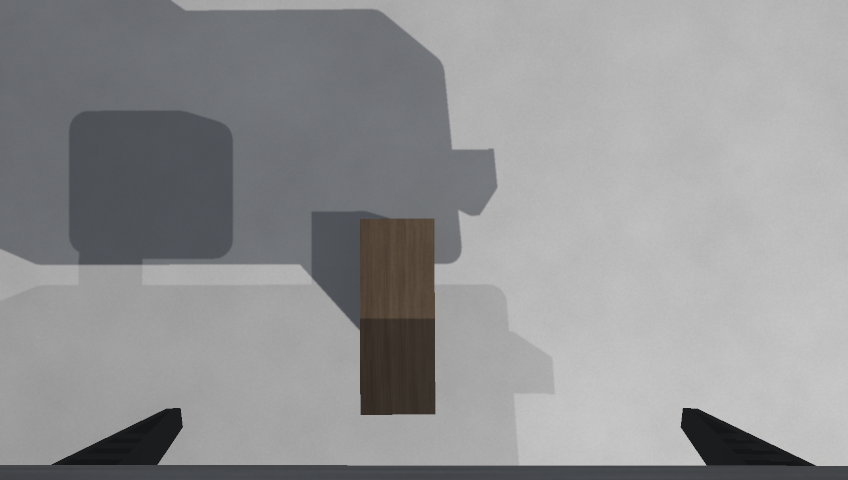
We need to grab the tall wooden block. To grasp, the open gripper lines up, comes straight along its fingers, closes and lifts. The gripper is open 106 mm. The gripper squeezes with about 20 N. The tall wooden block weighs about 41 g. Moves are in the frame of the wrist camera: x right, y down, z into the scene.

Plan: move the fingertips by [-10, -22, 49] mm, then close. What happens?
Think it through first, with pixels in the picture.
Open fingertips: [219, 293] and [573, 292]
Their height above the table: 46 mm
Way in: clear.
The fingers overlap it by 30 mm from their tips.
Width at the pads: 18 mm
Once gripped, the pads press on it head-on.
Weight: about 41 g
Center of mass: [404, 302]
The pads can hold that.
Answer: It's held firmly, and lifts cleanly.

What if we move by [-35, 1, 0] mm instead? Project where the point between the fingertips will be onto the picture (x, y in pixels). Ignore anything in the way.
[265, 420]

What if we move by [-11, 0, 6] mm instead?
[380, 409]

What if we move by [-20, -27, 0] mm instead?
[336, 288]

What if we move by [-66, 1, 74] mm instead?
[236, 353]
